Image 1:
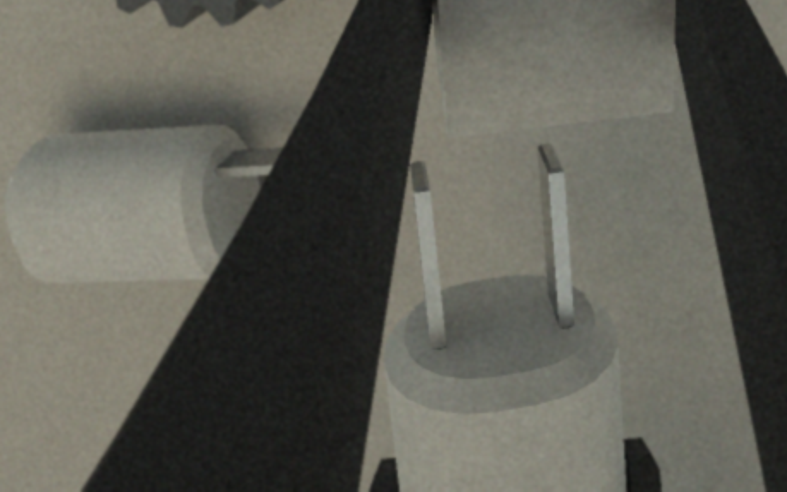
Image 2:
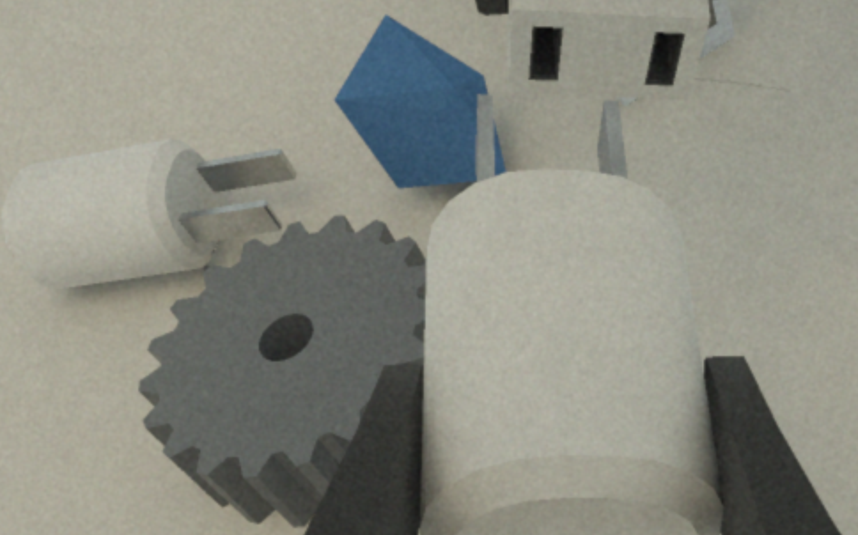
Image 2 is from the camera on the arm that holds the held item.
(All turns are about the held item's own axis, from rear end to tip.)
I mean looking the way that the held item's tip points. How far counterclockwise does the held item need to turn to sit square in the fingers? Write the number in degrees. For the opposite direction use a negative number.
6
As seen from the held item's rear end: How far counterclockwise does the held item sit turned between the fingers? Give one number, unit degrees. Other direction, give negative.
-6
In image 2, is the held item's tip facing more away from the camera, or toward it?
Away
